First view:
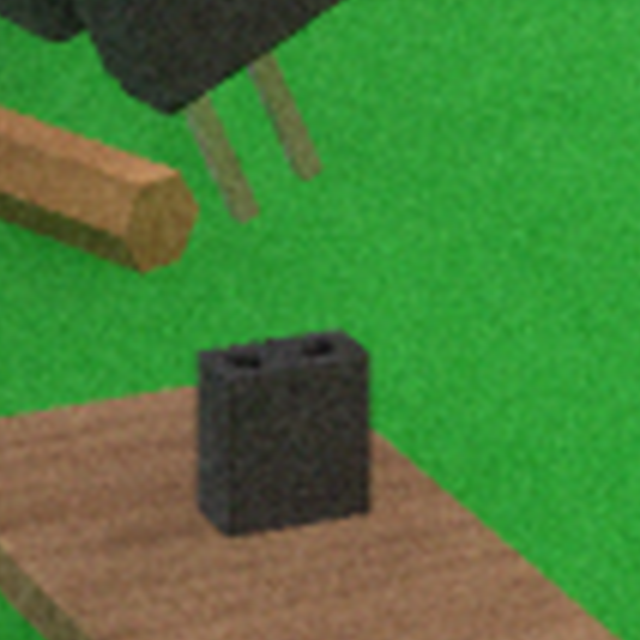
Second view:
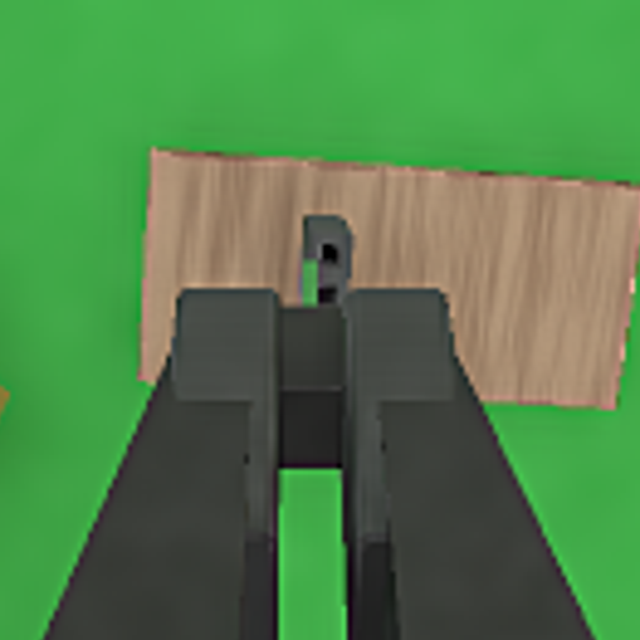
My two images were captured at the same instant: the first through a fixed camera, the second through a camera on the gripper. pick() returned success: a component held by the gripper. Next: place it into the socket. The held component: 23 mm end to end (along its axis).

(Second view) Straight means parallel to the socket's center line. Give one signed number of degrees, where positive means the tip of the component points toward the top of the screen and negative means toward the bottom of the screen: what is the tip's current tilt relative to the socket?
23
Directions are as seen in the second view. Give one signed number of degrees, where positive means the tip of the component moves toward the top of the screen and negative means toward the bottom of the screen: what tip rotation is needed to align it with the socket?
-23
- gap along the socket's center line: 9.7 mm
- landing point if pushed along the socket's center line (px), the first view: [277, 335]
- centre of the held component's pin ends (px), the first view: [277, 193]
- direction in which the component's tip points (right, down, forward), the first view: [0.37, 0.71, 0.60]
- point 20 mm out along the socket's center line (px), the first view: [286, 54]
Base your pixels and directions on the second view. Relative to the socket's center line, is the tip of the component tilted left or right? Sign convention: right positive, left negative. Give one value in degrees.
3
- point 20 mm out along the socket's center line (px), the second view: [345, 320]
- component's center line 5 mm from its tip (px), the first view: [248, 129]
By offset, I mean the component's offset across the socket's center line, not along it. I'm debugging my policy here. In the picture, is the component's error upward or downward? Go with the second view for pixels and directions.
Upward
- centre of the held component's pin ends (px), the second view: [309, 286]
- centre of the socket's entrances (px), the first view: [284, 353]
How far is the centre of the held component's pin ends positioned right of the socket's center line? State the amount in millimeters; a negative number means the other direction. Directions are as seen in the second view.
-3.0
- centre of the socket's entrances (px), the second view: [328, 275]
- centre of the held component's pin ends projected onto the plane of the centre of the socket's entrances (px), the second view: [303, 266]
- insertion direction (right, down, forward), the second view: [-0.05, -0.23, 0.97]
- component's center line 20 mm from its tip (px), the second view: [311, 409]
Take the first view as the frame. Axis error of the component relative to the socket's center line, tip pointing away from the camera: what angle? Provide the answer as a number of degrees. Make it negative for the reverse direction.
9
